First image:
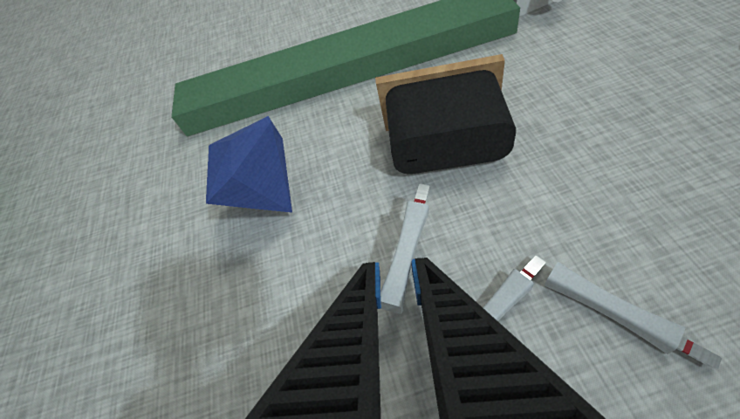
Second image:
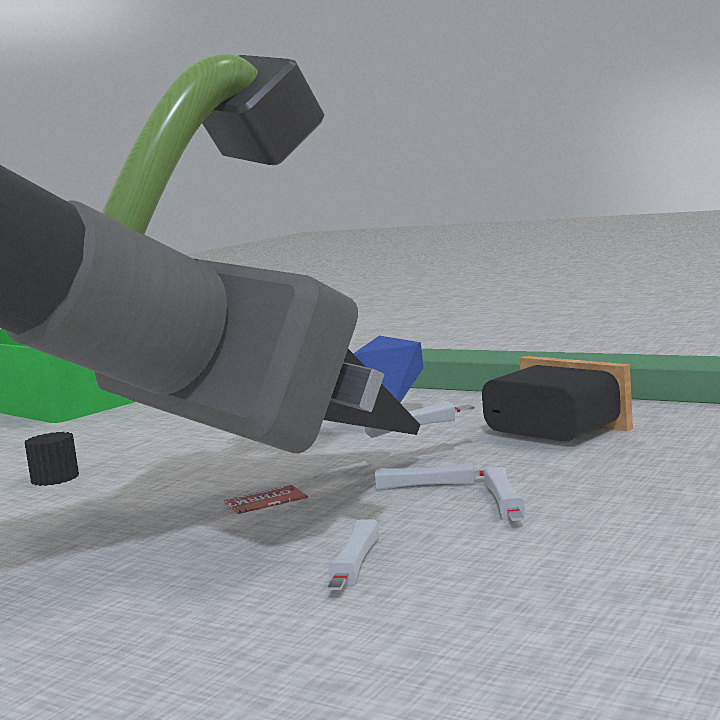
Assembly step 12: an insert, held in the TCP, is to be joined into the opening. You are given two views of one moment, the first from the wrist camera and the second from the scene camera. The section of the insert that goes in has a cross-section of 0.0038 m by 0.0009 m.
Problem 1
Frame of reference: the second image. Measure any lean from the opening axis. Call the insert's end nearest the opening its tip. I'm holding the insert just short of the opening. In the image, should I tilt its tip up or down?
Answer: Up
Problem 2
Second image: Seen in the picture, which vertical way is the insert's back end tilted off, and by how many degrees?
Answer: Up, 7°
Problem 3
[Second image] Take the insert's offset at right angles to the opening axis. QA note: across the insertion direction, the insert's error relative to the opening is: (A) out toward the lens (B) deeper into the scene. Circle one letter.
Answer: A
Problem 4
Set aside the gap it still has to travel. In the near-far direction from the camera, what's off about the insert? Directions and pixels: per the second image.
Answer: It's too near the camera.
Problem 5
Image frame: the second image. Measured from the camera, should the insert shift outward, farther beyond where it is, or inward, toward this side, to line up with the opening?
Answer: Outward
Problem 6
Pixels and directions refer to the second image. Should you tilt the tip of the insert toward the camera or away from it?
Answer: away
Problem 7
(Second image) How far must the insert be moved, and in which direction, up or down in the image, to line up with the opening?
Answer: 5.2 mm down
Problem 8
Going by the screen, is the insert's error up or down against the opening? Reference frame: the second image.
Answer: The error is up on the screen.
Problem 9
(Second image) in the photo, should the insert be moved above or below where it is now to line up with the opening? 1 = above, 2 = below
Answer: 2
